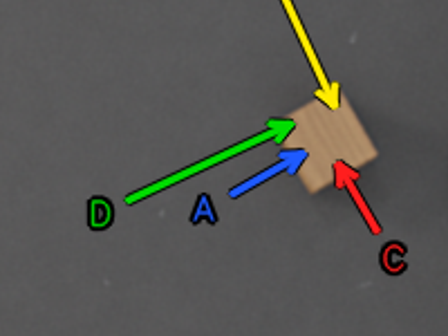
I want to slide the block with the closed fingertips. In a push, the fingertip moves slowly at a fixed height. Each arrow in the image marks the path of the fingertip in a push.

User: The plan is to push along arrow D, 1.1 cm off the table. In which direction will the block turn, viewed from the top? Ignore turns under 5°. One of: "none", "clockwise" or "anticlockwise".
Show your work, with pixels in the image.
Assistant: The push goes from (128, 200) to (290, 124).
In the image, it goes mostly right.
The center of mass is at (324, 142).
The push's line passes above the center of mass.
Pushing right, above the center of mass, turns it clockwise.
Answer: clockwise
